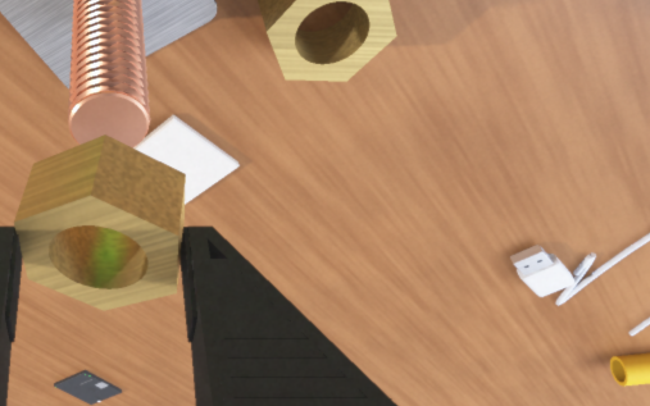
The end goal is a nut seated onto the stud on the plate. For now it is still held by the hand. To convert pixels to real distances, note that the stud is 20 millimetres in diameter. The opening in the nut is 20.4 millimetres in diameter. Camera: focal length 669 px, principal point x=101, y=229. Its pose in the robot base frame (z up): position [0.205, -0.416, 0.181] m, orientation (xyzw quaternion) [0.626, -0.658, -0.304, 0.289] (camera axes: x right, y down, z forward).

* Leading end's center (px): x=111, y=198
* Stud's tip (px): x=108, y=126
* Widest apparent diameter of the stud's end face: 76 px
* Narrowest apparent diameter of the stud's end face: 58 px
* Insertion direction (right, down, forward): [0.00, -0.76, 0.65]
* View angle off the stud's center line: 41 degrees
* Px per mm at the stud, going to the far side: 3.2
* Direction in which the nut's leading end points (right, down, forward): [0.17, -0.75, 0.64]
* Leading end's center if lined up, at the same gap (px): x=109, y=194
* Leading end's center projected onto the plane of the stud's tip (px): x=110, y=130

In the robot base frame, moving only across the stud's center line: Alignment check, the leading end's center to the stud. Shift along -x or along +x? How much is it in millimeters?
1.3 mm +x

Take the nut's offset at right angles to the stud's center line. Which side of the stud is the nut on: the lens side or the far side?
the far side

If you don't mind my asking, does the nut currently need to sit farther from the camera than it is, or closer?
closer

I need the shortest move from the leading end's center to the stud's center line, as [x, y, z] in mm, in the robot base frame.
[1.3, 0.3, 0.0]

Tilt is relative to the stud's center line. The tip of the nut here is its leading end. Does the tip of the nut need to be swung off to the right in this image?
No.

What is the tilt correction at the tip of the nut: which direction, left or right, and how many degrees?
Left, 10°
